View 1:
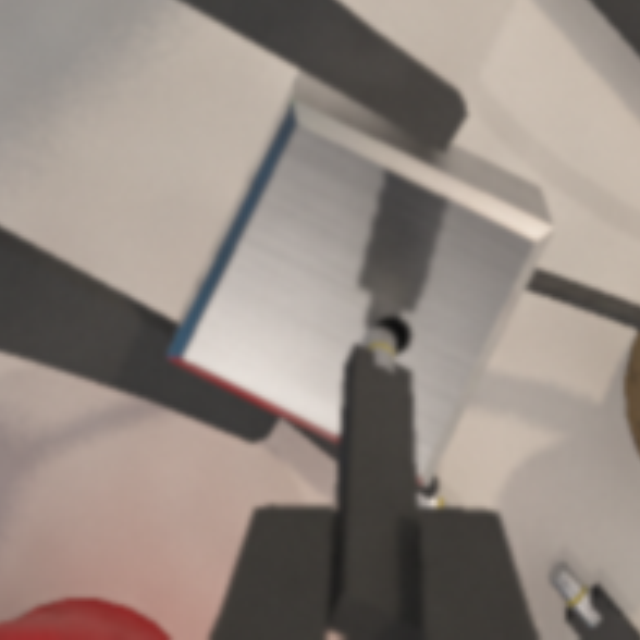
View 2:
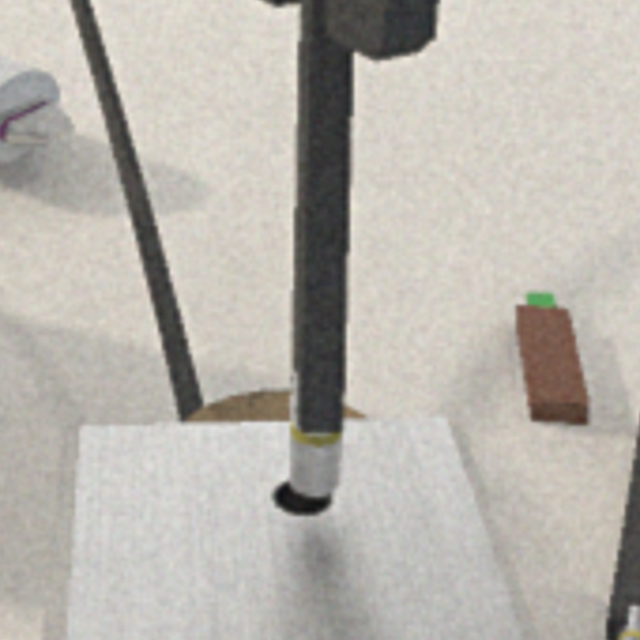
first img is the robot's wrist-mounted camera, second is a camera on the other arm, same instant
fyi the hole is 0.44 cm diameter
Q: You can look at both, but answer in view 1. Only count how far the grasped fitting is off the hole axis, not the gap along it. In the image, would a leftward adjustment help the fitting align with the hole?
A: No
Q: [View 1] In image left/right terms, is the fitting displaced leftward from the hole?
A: Yes
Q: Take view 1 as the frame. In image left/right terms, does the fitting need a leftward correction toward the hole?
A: No
